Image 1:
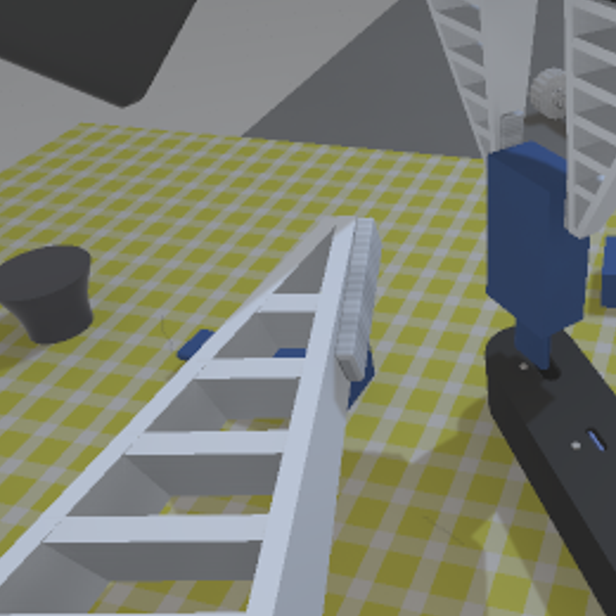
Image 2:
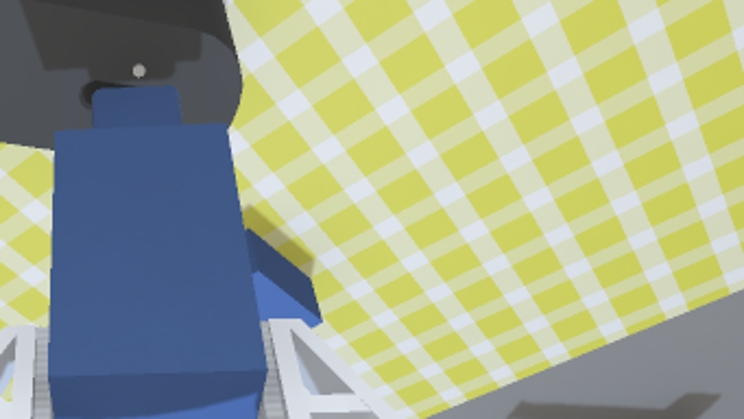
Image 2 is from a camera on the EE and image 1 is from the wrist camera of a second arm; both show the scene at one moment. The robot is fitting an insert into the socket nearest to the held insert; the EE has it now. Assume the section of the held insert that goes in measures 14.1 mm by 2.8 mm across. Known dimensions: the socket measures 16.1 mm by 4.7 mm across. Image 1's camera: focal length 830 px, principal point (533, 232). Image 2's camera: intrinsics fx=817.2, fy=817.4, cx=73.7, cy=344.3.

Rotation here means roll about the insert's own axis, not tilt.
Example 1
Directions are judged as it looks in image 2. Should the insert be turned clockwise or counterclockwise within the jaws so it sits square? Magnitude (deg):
clockwise, 1°
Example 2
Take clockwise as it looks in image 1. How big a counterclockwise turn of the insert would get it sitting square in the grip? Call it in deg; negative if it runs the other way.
-1
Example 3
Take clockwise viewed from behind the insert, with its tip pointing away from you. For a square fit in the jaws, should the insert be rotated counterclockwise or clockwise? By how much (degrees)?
clockwise, 1°
